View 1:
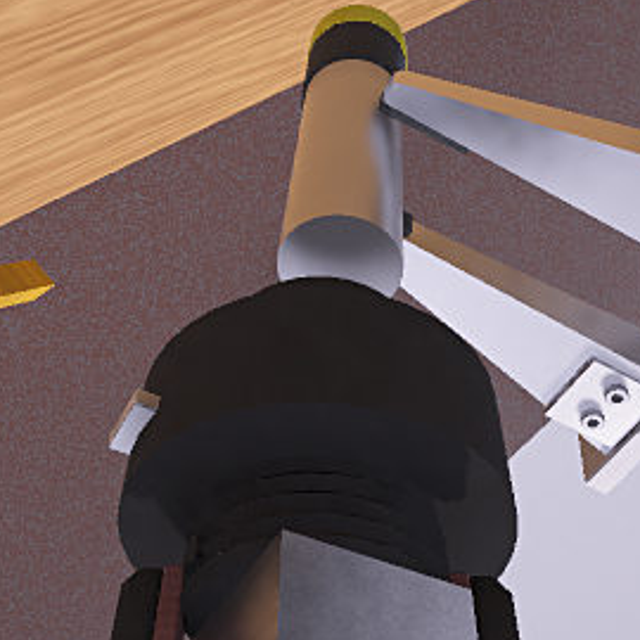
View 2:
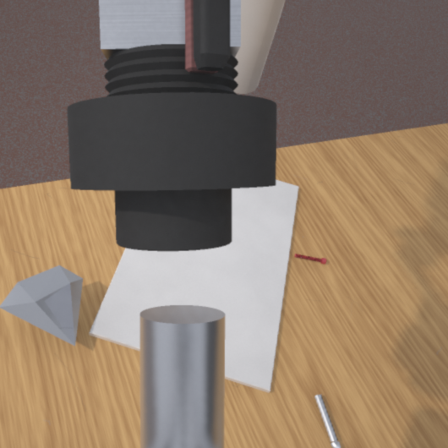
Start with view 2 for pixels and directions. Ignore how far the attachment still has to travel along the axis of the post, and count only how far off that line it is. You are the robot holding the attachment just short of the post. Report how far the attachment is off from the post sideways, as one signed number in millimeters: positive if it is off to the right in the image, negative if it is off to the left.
-1.9 mm

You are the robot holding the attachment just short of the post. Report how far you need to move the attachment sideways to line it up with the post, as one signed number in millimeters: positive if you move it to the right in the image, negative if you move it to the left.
+1.9 mm

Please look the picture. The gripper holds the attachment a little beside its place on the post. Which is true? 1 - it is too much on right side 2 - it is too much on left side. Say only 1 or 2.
2

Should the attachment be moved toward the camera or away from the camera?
toward the camera

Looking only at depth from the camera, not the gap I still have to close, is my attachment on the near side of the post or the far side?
It's on the far side.

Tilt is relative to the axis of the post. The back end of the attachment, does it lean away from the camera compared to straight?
No
